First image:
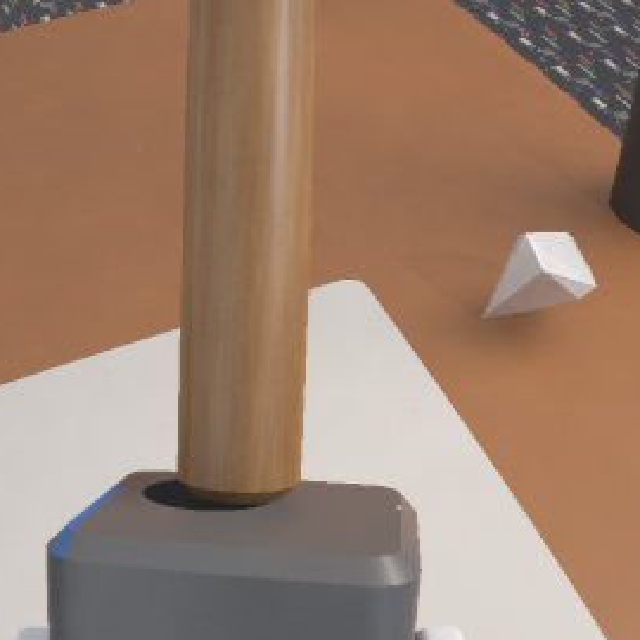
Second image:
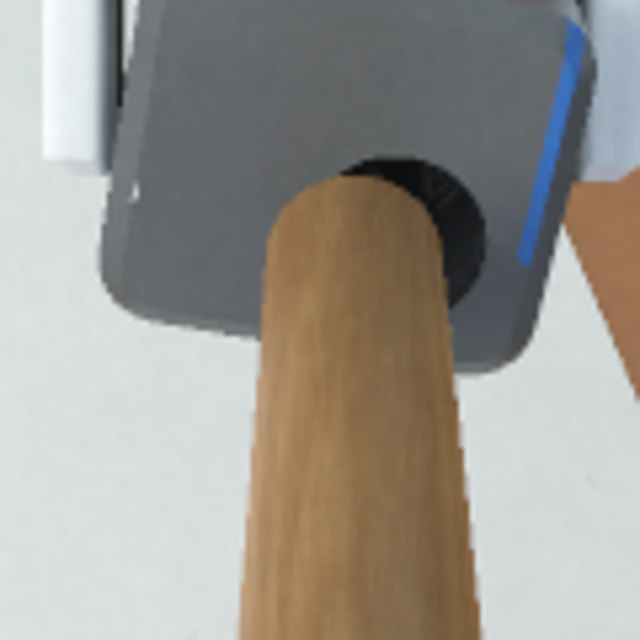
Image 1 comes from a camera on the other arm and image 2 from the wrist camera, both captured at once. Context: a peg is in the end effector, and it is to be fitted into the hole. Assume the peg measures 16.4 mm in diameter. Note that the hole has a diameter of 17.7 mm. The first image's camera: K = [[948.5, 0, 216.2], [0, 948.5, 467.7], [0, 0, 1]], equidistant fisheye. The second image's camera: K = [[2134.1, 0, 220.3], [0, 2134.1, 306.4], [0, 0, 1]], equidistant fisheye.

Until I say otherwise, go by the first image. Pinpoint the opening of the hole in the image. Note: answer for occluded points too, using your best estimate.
[209, 493]
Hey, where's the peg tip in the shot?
[238, 491]
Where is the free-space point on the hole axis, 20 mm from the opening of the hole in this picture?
[213, 341]
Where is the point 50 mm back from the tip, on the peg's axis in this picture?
[250, 109]
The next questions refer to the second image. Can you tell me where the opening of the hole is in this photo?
[394, 243]
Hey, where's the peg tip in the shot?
[353, 248]
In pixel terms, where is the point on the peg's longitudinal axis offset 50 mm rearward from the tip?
[357, 515]
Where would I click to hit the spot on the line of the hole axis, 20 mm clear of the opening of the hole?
[400, 333]
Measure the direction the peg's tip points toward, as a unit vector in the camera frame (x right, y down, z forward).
[0.05, -0.42, 0.91]
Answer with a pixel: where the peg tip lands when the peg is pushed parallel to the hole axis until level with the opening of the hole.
[353, 248]
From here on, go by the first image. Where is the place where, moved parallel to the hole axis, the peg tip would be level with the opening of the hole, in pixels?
[238, 493]
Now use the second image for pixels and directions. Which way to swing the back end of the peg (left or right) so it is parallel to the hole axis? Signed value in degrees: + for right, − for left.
0
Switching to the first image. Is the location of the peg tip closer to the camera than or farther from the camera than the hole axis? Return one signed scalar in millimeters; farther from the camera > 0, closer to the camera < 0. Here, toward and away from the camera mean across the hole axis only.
0.6
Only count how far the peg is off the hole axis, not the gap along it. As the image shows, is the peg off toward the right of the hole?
Yes
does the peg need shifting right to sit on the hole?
no
